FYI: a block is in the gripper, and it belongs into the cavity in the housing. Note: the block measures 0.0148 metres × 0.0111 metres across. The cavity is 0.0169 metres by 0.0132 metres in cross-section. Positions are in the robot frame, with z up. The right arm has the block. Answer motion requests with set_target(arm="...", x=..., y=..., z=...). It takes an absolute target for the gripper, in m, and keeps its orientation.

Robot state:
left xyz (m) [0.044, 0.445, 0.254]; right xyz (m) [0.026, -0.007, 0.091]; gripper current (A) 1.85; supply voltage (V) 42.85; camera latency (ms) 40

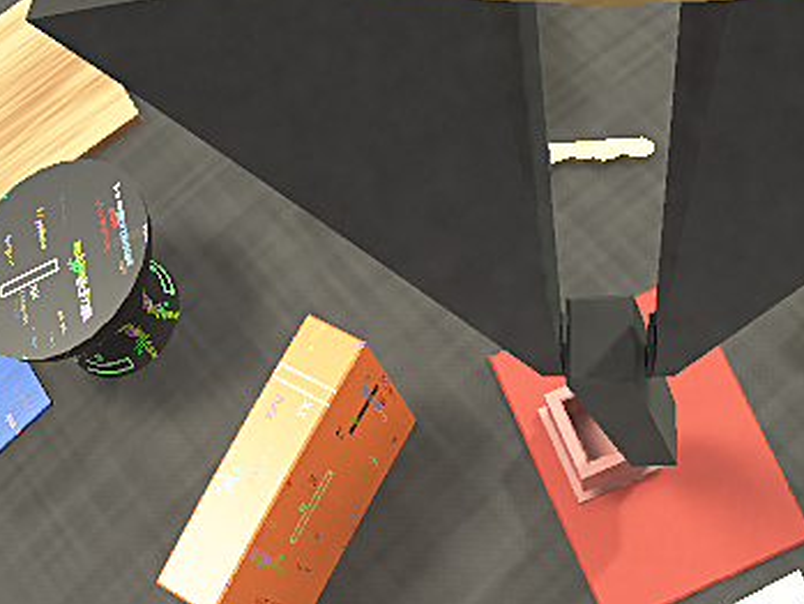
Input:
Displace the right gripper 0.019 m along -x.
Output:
set_target(arm="right", x=0.007, y=-0.007, z=0.091)
